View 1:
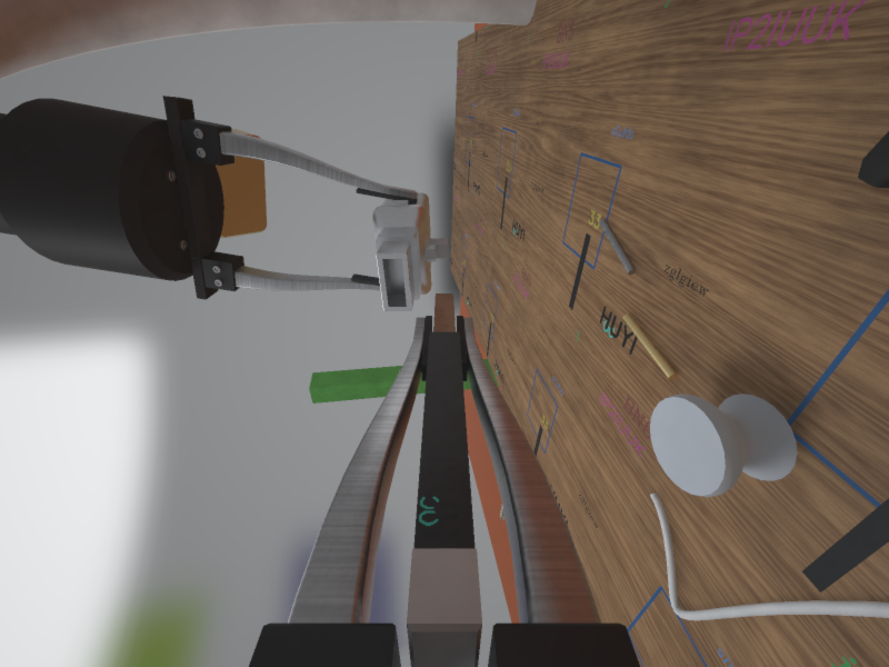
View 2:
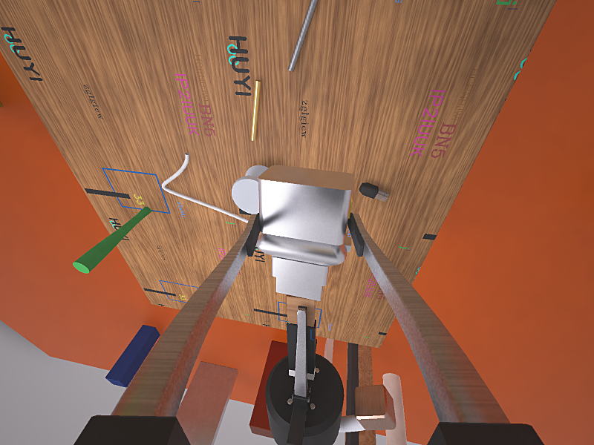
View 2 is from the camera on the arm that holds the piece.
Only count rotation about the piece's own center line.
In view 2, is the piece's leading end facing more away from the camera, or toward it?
Away

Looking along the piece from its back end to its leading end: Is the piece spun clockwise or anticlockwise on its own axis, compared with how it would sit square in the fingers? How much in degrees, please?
Clockwise, 12°

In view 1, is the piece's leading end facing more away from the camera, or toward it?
Toward

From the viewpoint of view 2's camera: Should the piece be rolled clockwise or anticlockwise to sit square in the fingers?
Anticlockwise
